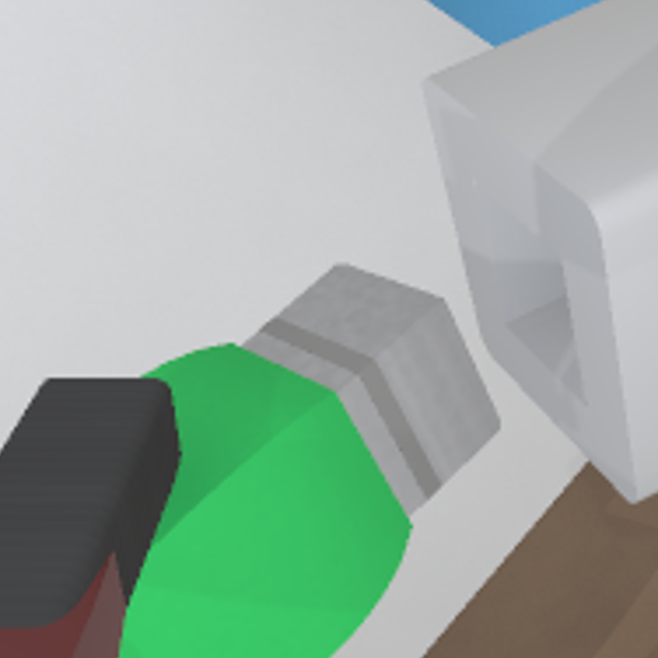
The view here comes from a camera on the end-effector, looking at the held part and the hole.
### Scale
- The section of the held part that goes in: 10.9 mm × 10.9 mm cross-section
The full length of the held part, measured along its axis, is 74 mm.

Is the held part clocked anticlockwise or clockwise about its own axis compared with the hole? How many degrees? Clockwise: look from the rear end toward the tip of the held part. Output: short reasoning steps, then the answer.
Across its tip, its midline runs from [392, 280] to [451, 399]
Matched to the hole, that would run from [397, 282] to [446, 397]
So it's rolled about 6° anticlockwise
=> Anticlockwise, 6°
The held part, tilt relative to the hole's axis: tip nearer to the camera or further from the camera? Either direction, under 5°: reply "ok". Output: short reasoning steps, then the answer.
If it were straight, the held part would be seen about 77° from end-on
It's seen about 68° from end-on
Its rear end leans 77 - 68 = 9° nearer to the camera, so its tip points further from the camera
=> Further
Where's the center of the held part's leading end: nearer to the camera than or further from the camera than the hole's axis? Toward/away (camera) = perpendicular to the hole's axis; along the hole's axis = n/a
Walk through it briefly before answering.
Tip at [423, 342], hole at [529, 293]
Gap along the axis ≈ 8.8 mm
Pushed straight in, it lands at [538, 287]
Its miss has a component of 10.3 px nearer to the camera
Scale that way ≈ 4.7 px/mm
Offset = 10.3 / 4.7 = 2.2 mm
=> Nearer
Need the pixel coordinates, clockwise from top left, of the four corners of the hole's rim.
[472, 179], [560, 256], [586, 406], [504, 324]
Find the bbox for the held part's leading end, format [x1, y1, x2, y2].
[345, 263, 501, 421]
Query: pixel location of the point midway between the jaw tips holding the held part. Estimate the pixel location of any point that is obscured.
[147, 593]
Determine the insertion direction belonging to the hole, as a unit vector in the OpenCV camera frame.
[0.87, -0.45, 0.18]
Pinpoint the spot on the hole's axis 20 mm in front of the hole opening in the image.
[268, 418]
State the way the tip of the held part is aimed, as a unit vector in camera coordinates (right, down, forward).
[0.68, -0.68, 0.28]
